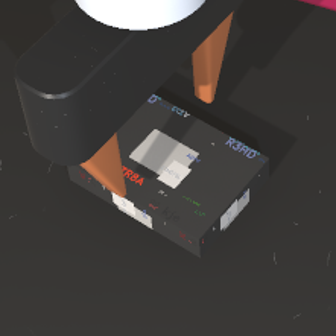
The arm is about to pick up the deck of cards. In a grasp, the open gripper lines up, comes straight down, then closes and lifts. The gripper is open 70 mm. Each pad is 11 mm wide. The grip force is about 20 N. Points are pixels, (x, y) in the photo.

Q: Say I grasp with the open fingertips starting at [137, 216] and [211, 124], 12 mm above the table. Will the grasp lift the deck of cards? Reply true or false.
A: true
